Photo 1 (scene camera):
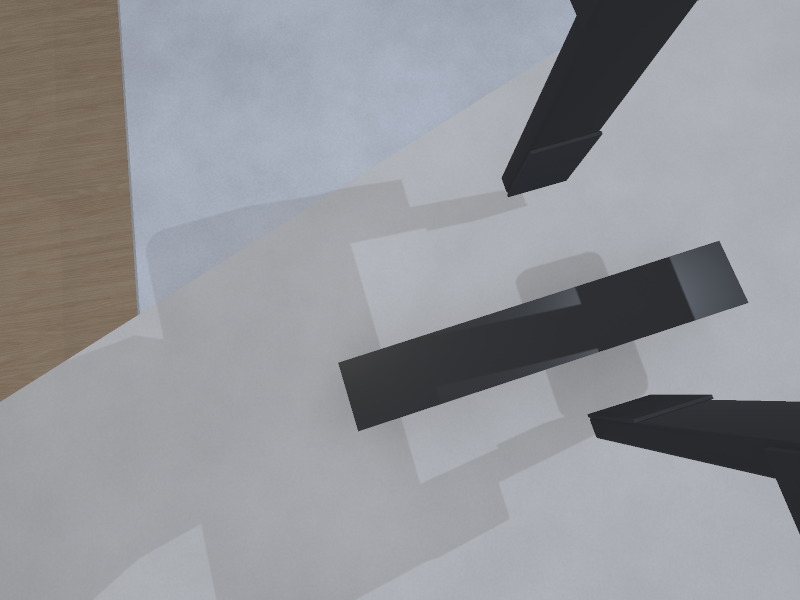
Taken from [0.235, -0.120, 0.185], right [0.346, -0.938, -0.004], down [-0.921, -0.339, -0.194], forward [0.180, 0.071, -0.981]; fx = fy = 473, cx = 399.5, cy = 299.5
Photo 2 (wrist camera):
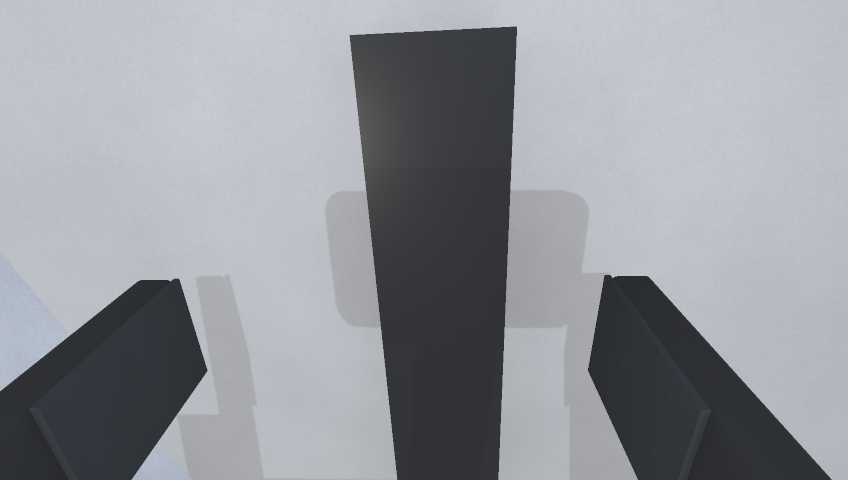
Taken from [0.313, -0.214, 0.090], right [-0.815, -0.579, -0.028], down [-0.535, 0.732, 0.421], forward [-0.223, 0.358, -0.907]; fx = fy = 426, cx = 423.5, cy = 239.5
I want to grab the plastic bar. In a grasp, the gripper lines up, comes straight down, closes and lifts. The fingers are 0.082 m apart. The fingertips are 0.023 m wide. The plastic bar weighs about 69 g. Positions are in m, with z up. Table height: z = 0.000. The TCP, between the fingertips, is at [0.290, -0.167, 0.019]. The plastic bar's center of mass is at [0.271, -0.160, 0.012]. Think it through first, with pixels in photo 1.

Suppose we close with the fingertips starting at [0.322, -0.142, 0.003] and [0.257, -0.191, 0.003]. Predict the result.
Open fingertips: [526, 205] and [599, 403]
Their height above the table: 0.003 m
Way in: clear.
The fingers overlap it by 0.020 m from their tips.
Width at the pads: 0.024 m
Once gripped, the pads press on it head-on.
Weight: about 69 g
Center of mass: [536, 336], 0.017 m horizontally from the middle of where it's gripped
The pads can hold that.
Answer: It's held firmly, and lifts cleanly.
